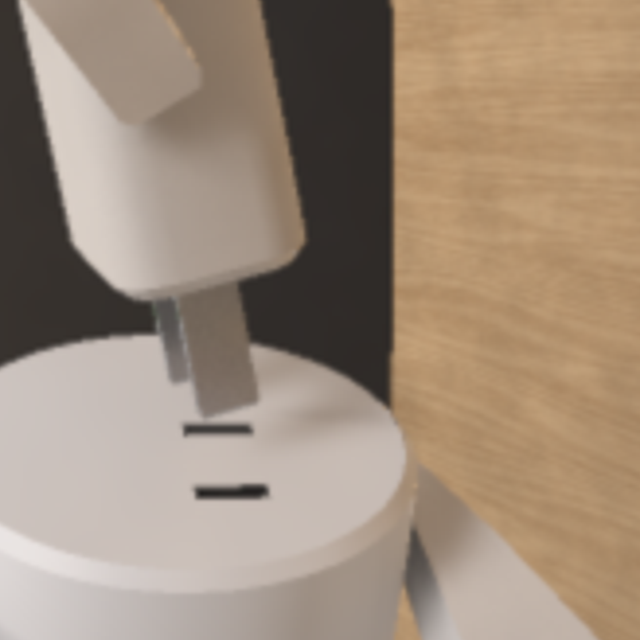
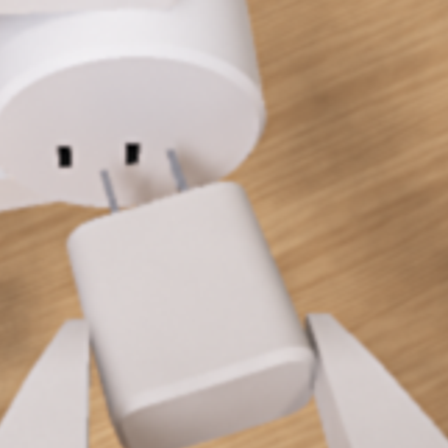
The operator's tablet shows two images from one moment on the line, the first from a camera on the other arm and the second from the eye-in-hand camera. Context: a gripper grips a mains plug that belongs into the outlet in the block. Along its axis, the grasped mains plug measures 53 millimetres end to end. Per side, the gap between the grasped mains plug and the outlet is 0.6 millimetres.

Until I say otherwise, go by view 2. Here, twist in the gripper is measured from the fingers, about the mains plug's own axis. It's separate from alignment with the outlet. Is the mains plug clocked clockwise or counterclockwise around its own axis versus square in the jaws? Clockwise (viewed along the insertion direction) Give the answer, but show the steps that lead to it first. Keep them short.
Across its tip, its midline runs from (102, 180) to (175, 158)
Square in the fingers, that would run from (101, 175) to (176, 163)
So it's rolled about 11° counterclockwise
Answer: counterclockwise
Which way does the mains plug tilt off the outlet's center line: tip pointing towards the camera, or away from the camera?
away
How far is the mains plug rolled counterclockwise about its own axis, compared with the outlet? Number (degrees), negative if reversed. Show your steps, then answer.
Across its tip, its midline runs from (102, 180) to (175, 158)
Matched to the outlet, that would run from (101, 176) to (176, 162)
So it's rolled about 10° counterclockwise
Answer: 10
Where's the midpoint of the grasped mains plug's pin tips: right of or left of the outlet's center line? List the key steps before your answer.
Tip at (139, 169), outlet at (98, 155)
Gap along the axis ≈ 3.9 mm
Pushed straight in, it lands at (137, 151)
Its miss has a component of 38.9 px right
Scale that way ≈ 5.35 px/mm
Offset = 38.9 / 5.35 = 7.3 mm
Answer: right
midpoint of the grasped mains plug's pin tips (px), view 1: (213, 393)
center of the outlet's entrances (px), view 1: (224, 459)
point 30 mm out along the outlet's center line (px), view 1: (240, 185)
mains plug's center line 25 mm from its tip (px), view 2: (173, 272)
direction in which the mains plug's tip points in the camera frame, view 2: [-0.20, -0.61, 0.76]
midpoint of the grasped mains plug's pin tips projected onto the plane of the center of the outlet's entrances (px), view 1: (211, 425)
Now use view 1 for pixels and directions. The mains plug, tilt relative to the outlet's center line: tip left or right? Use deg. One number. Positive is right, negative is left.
14
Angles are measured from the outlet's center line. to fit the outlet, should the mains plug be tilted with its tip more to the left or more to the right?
left
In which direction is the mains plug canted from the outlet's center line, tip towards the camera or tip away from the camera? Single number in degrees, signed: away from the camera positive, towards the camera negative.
-8
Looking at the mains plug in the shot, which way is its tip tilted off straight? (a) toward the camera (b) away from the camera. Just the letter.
a
